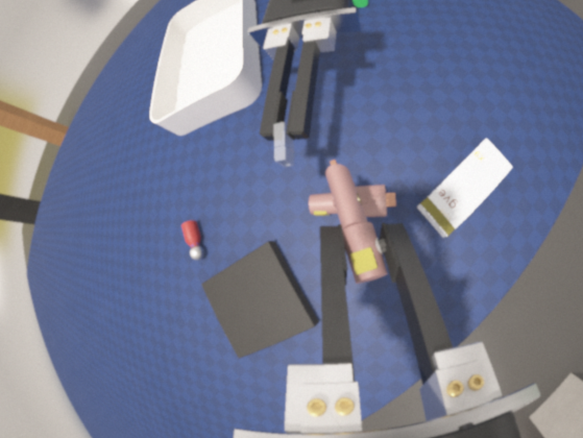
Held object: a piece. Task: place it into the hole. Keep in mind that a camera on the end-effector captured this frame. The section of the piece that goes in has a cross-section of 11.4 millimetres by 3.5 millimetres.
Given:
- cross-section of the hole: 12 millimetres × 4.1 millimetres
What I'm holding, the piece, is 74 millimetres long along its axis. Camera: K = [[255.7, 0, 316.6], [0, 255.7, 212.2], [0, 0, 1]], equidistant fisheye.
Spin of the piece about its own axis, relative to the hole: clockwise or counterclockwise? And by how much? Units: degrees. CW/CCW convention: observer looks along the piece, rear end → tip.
Can't tell exactly from this view: somewhere between 9 deg clockwise and 19 deg counterclockwise. A closer look or another angle would help.
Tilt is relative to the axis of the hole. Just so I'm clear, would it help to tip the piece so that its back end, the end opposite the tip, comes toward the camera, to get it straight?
No
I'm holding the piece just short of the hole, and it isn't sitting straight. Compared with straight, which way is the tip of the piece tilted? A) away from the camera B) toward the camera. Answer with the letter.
A
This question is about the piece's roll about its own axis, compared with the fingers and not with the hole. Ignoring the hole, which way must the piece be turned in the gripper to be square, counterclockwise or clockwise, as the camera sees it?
It must be turned clockwise in the gripper.
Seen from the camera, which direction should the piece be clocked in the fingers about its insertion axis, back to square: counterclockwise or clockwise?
clockwise
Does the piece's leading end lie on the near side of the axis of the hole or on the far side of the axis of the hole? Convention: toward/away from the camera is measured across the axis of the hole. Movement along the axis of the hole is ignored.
Near side
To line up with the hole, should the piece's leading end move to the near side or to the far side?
Far side
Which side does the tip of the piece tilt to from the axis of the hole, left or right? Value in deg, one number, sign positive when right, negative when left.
-10
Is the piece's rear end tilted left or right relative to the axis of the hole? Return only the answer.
Right
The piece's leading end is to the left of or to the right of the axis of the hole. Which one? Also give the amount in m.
Right, 0.032 m
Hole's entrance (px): (285, 163)
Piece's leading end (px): (334, 164)
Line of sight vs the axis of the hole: 71 deg
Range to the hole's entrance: 17.2 cm
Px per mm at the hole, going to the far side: 0.5
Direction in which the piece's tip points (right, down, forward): [-0.24, -0.89, 0.39]
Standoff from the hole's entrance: 0.005 m
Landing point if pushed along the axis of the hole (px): (334, 156)
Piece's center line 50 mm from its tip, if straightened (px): (341, 243)
